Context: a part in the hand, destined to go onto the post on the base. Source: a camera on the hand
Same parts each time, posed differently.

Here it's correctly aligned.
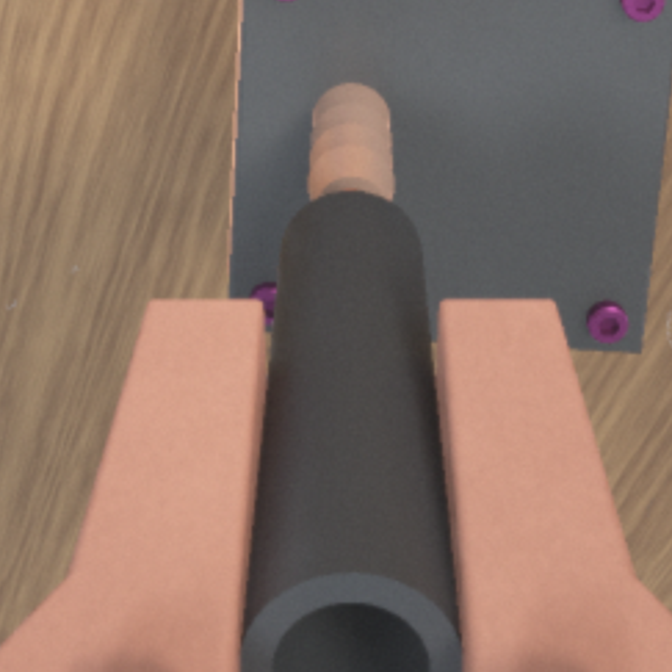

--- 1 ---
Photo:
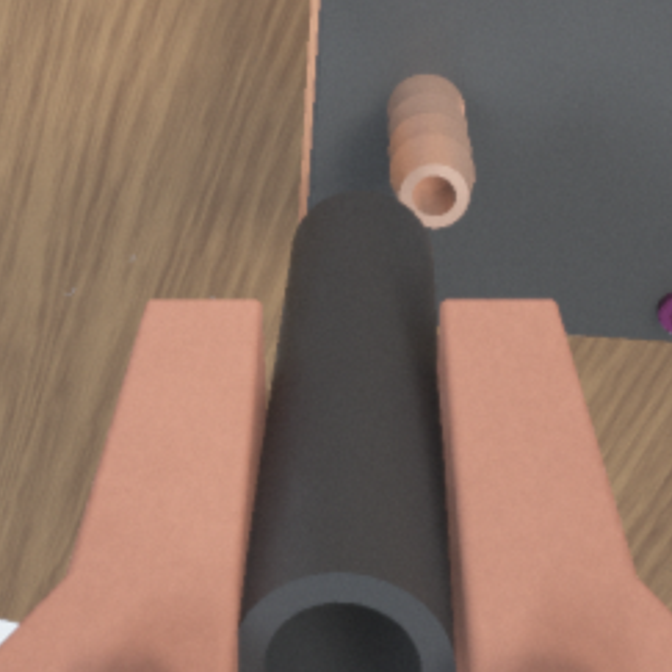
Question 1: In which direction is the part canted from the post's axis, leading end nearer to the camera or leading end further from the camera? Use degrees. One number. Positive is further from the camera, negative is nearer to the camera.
0

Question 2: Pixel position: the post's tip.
(434, 196)

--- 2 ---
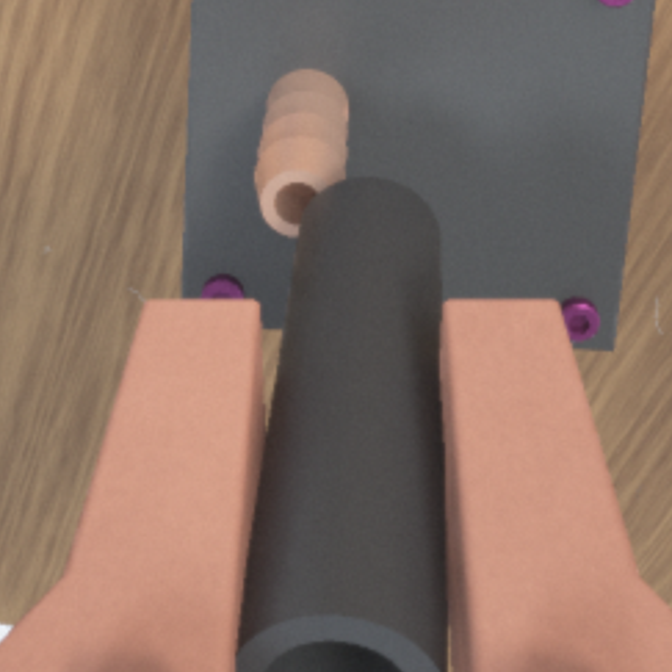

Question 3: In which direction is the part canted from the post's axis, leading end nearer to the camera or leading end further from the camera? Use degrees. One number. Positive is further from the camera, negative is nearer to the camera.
-5

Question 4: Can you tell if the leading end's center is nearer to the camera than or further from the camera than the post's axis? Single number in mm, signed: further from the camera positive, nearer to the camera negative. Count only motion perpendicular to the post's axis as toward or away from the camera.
2.2

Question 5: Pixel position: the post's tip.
(297, 203)

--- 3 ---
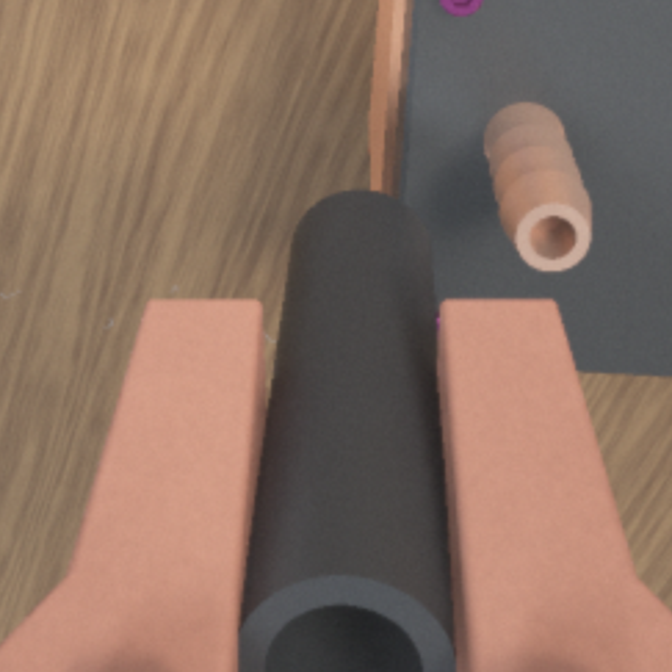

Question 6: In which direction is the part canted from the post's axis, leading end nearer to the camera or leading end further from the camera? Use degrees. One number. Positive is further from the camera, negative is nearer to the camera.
0

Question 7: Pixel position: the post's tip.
(553, 237)

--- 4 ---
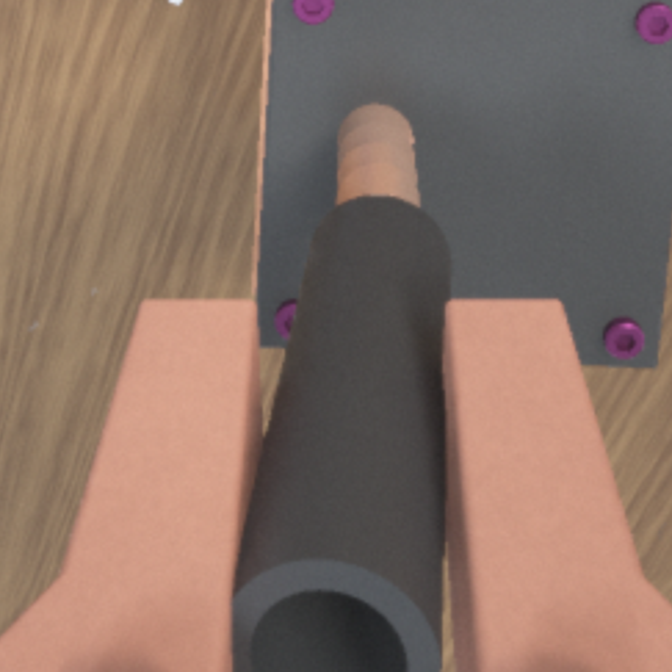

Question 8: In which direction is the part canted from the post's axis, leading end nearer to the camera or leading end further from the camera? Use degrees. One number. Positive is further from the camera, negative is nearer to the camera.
0

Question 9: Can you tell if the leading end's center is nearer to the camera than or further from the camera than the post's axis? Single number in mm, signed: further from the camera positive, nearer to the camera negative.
-3.9

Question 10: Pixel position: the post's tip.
(378, 224)

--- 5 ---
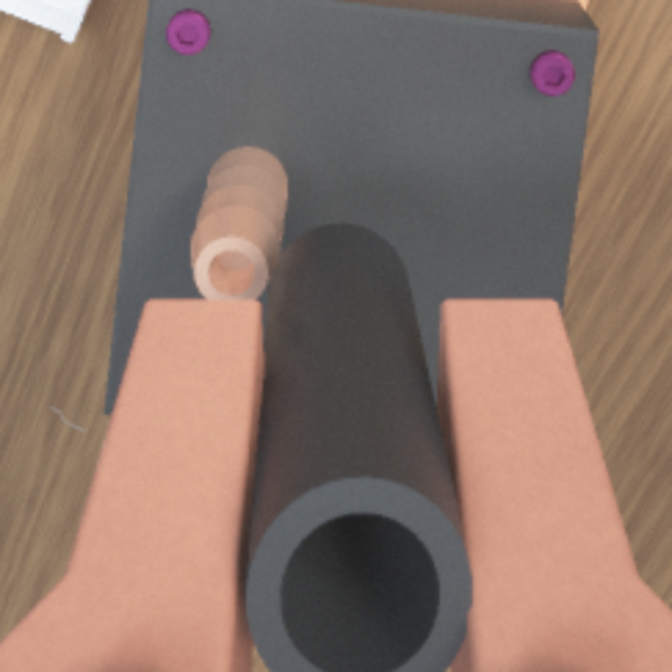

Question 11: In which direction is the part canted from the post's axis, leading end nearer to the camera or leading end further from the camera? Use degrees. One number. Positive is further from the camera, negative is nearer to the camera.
7

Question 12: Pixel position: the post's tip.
(231, 272)

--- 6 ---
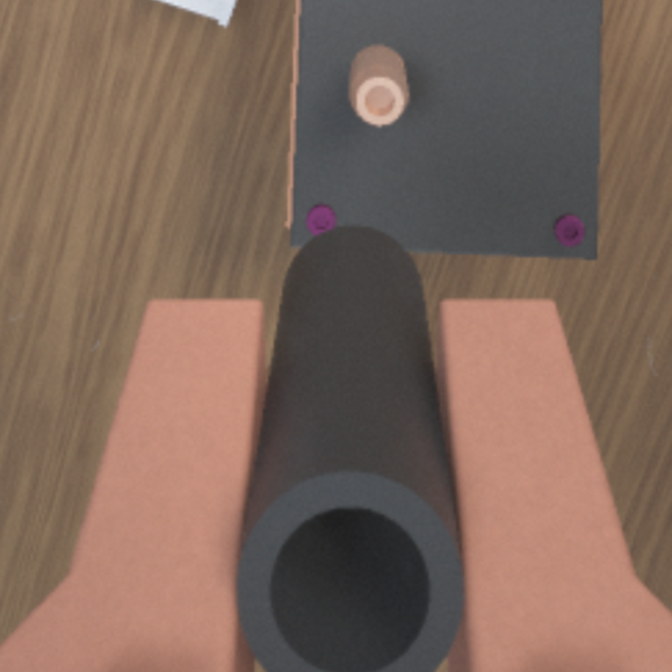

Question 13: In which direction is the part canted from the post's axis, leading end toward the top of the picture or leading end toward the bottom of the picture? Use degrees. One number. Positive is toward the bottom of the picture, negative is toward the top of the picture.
0

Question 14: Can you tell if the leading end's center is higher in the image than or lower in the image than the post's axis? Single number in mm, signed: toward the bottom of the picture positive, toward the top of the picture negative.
2.6

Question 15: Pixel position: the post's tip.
(379, 101)

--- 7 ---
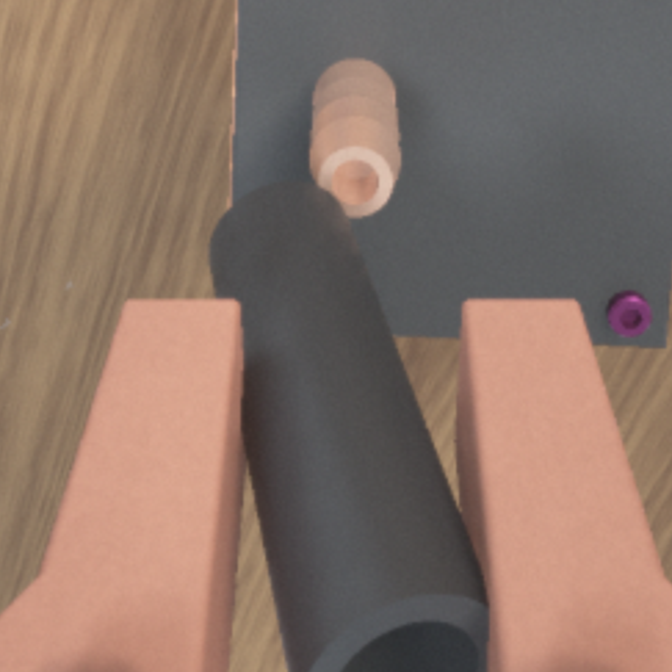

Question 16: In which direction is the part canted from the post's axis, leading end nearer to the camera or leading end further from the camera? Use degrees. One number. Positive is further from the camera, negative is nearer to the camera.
-7

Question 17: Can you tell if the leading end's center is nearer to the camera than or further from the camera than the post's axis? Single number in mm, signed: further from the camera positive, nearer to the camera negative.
5.8

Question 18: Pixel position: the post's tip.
(355, 182)
